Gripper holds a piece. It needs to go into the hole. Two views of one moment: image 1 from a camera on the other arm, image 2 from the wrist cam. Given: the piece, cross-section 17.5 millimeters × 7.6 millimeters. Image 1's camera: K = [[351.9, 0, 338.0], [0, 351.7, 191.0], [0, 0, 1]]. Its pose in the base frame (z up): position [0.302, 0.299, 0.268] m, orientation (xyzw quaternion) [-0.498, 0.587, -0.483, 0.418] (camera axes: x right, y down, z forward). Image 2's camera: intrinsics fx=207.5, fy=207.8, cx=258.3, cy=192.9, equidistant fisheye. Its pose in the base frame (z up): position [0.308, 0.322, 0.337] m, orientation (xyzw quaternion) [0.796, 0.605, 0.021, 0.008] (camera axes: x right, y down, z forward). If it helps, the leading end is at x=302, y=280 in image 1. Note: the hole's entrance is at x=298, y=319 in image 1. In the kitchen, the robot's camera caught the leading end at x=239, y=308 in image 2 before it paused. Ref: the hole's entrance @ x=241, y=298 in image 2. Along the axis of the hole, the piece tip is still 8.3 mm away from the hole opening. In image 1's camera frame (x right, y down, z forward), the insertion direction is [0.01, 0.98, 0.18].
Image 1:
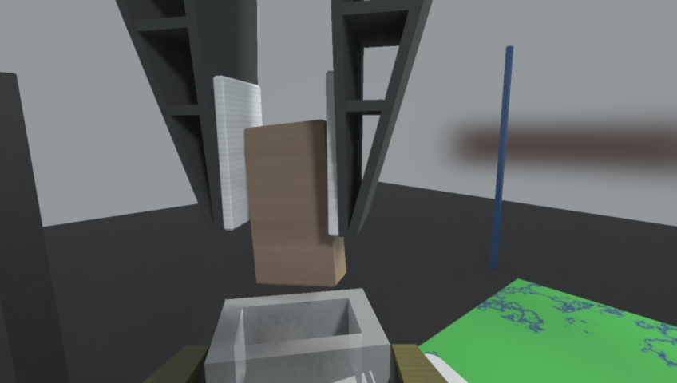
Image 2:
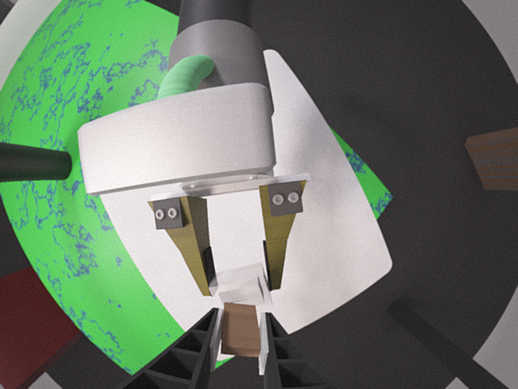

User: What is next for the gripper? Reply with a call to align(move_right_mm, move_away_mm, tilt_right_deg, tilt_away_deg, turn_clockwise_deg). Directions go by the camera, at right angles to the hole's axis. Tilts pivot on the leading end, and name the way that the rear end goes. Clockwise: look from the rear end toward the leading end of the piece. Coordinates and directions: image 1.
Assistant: align(-1.2, -1.1, 3, -6, -25)
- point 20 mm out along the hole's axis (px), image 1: x=294, y=229
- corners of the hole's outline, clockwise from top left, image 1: x=242, y=307, x=348, y=298, x=362, y=333, x=233, y=346
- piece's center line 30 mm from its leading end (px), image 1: x=290, y=138
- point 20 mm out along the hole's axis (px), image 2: x=239, y=318
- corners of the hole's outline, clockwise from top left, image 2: x=217, y=292, x=258, y=283, x=264, y=303, x=225, y=312
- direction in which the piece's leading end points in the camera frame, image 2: [-0.10, -0.14, 0.99]
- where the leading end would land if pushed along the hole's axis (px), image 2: x=239, y=300
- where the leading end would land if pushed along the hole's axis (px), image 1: x=303, y=316
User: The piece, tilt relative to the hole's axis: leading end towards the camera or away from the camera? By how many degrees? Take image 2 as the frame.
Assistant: towards, 5 deg
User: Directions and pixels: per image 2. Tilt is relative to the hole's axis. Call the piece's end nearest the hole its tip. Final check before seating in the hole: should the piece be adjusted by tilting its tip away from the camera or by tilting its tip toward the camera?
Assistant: It should be adjusted by tilting its tip 5° away from the camera.
